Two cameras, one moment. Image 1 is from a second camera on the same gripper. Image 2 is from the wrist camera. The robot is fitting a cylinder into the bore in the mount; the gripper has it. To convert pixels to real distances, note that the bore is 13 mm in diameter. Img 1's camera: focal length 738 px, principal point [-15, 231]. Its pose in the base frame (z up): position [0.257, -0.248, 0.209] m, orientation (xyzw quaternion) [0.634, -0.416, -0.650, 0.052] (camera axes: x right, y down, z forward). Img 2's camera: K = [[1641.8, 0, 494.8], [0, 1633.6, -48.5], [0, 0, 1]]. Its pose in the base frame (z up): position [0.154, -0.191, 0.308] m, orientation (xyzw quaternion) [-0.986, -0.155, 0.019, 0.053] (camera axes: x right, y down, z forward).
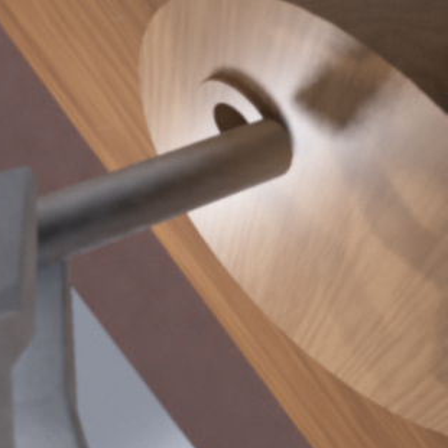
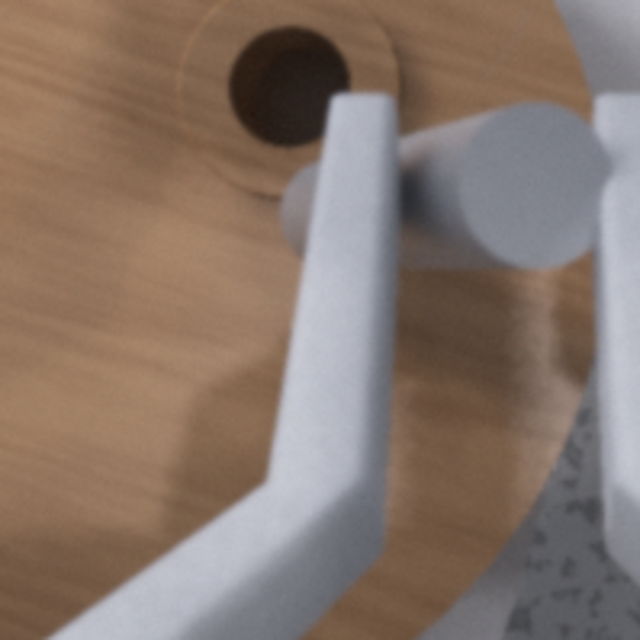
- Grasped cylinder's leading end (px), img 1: [269, 148]
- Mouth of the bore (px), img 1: [235, 130]
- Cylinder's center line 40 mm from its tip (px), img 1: [83, 216]
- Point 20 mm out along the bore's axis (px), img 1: [156, 184]
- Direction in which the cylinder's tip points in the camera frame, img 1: [0.89, -0.32, 0.31]
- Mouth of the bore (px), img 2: [289, 86]
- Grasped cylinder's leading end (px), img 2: [334, 213]
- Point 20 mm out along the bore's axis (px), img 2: [263, 66]
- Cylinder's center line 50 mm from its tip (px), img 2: [484, 192]
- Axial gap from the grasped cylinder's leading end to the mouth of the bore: 3 mm
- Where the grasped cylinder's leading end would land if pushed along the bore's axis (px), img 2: [337, 214]
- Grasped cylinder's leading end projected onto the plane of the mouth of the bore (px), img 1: [282, 138]
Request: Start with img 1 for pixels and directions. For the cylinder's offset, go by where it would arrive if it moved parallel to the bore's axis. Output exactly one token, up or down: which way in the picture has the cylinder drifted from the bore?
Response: down
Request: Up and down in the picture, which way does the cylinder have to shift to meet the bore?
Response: Up
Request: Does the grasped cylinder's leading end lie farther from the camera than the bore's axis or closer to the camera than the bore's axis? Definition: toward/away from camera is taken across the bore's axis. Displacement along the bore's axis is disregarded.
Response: Closer
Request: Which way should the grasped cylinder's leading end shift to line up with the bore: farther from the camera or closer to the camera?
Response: Farther
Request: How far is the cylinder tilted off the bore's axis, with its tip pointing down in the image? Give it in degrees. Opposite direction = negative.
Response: 12
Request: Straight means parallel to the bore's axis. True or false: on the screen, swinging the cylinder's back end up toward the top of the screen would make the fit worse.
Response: True
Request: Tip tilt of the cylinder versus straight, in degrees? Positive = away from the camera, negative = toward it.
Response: +13°
